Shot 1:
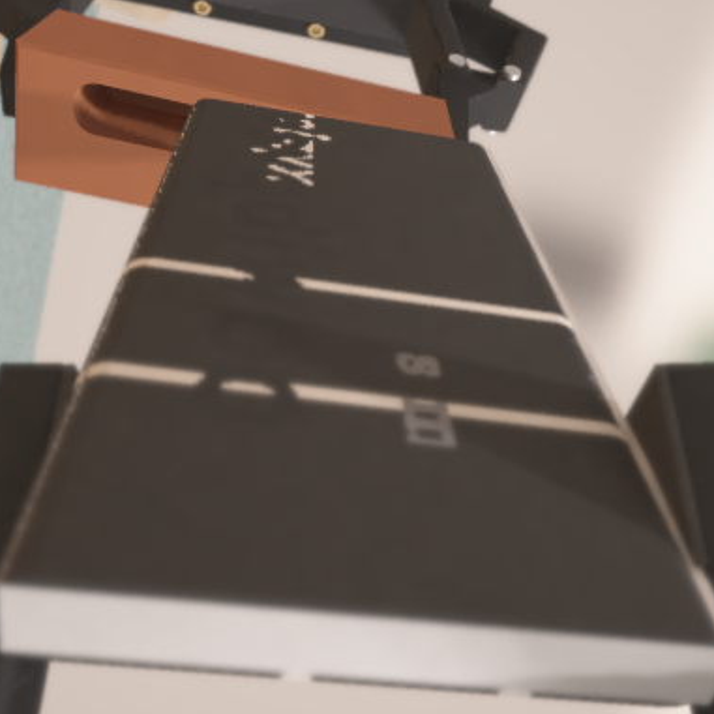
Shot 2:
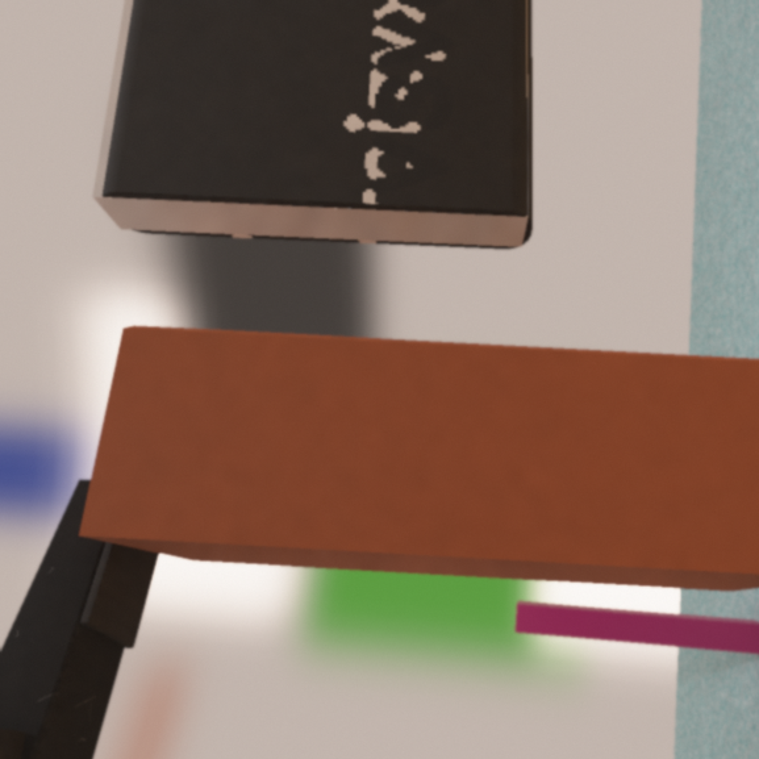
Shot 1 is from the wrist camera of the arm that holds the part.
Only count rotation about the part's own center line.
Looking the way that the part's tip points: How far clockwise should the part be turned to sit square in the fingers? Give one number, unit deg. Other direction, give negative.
-10.4

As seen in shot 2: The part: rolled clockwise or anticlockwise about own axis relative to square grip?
anticlockwise

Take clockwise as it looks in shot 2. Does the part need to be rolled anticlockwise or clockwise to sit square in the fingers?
clockwise

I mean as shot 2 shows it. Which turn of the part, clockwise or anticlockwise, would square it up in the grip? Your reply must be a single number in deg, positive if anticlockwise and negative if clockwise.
-10.4
